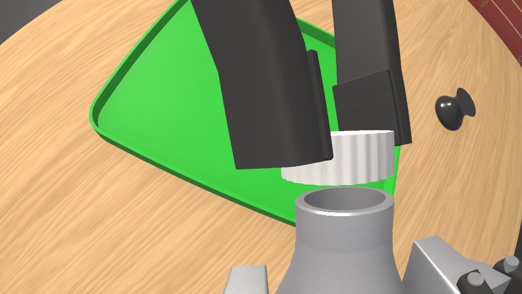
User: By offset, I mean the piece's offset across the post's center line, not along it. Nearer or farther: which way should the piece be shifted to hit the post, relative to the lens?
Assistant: Nearer
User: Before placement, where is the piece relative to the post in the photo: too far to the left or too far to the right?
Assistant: It's too far to the left.
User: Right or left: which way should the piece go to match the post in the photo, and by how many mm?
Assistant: Right, 2 mm
